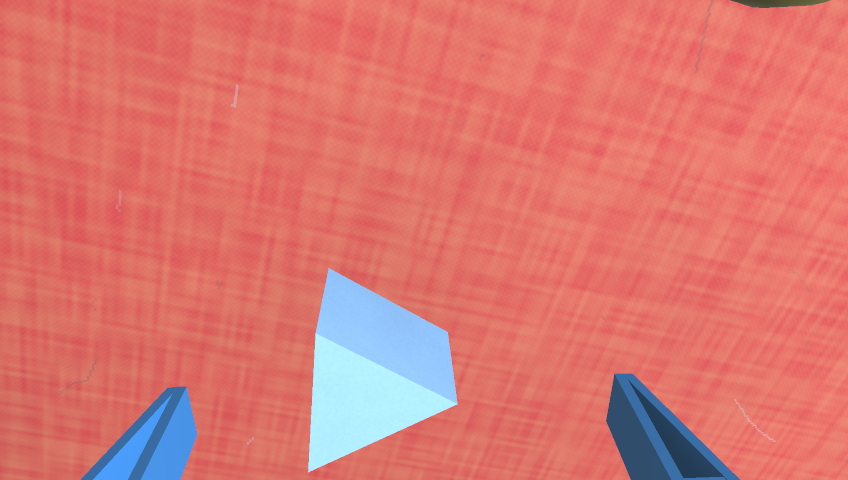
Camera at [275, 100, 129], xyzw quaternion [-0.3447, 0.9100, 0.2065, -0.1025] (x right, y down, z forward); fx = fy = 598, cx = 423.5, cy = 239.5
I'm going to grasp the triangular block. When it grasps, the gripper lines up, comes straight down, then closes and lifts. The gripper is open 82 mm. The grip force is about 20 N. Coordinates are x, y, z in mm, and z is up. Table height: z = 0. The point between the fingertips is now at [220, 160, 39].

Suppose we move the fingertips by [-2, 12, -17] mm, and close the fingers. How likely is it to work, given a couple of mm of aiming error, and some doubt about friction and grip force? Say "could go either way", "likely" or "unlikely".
likely

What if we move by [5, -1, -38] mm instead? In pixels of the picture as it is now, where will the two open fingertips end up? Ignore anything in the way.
[224, 290] and [554, 282]
